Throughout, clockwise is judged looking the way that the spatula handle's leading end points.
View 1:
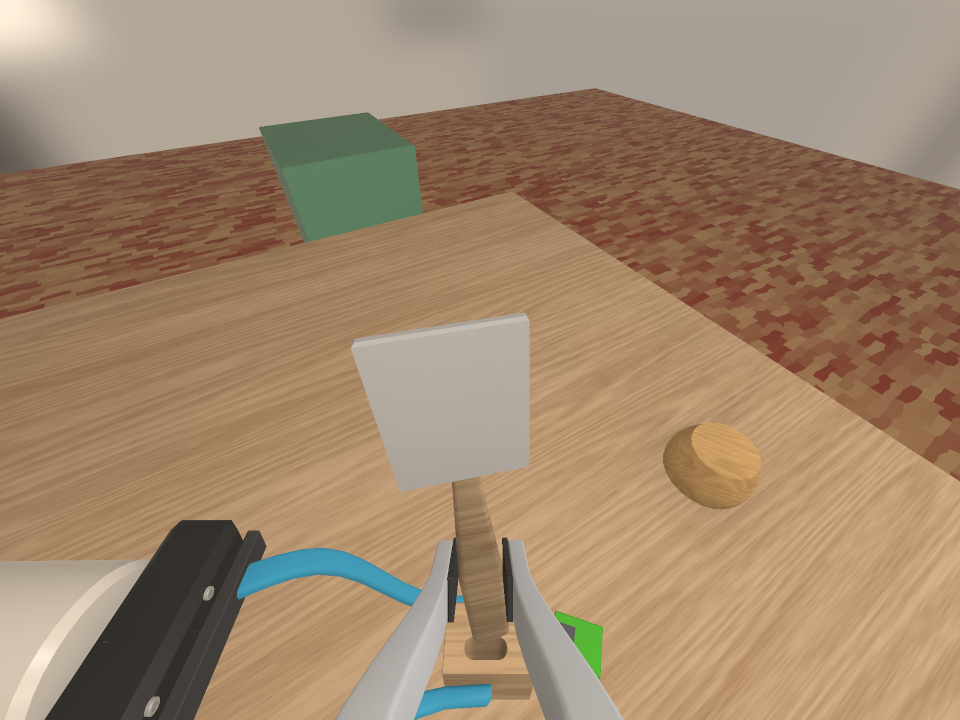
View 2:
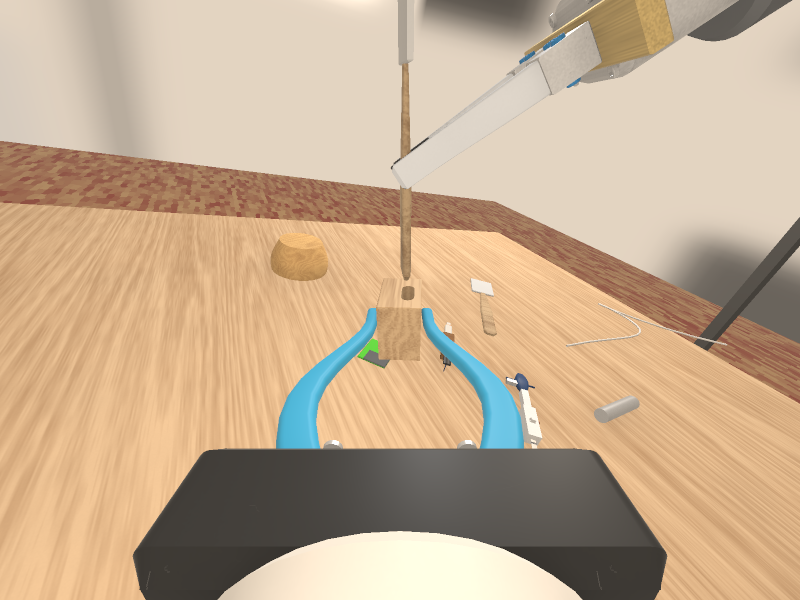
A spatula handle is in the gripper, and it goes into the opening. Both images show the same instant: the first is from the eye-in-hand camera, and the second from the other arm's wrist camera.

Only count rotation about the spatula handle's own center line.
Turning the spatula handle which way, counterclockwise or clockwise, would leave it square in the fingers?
Clockwise
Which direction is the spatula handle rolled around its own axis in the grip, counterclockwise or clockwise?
Counterclockwise
